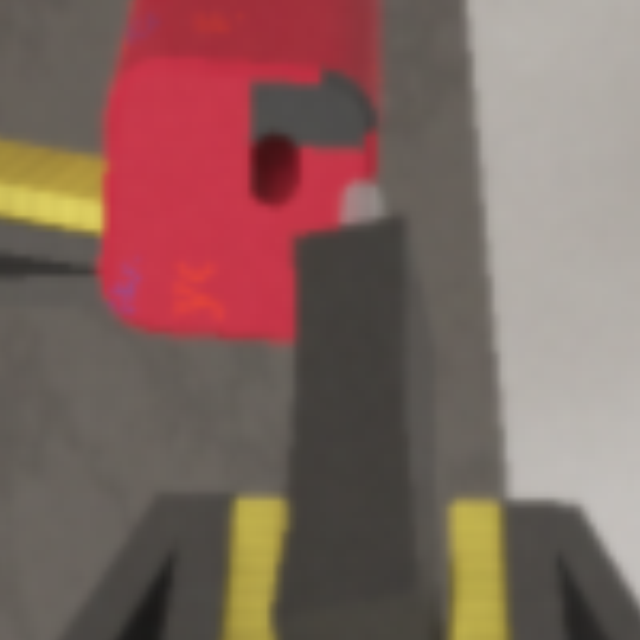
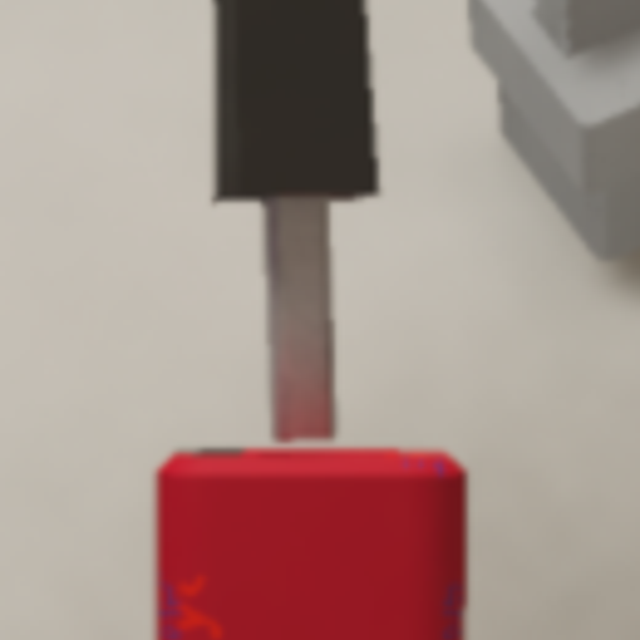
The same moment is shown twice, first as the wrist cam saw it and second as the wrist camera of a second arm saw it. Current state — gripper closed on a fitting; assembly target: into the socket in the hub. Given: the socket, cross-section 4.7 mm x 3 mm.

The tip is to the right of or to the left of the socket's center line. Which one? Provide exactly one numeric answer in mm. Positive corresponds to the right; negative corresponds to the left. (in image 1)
5
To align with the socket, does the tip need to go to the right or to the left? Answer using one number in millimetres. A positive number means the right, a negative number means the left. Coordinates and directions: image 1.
-5
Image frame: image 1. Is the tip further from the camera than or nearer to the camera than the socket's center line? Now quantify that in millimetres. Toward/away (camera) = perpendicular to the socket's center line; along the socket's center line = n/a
further, 2 mm
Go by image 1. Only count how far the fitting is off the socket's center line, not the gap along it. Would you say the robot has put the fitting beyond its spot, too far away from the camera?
Yes
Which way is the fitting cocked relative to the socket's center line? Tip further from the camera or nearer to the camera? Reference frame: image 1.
further
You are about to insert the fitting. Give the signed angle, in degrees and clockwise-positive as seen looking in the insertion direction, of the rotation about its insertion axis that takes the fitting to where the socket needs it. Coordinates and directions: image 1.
+15°
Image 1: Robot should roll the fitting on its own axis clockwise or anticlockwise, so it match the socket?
clockwise
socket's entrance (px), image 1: (274, 169)
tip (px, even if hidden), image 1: (364, 211)
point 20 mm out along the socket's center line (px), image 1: (262, 298)
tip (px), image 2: (304, 440)
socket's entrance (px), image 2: (268, 452)
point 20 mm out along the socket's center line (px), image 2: (267, 104)
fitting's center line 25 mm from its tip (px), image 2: (289, 19)
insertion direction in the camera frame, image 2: [0.00, 0.99, 0.12]
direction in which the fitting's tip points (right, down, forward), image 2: [0.03, 0.99, 0.12]
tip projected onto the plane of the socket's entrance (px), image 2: (304, 448)
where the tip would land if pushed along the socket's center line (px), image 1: (364, 209)
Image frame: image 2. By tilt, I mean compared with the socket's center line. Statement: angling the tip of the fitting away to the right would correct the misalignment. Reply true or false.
false
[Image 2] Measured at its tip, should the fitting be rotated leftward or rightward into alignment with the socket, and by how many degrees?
Leftward, 2°
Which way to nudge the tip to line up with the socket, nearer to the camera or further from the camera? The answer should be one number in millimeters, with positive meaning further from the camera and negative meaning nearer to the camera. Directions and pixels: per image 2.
-5
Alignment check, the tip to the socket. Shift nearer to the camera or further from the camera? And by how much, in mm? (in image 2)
nearer, 5 mm
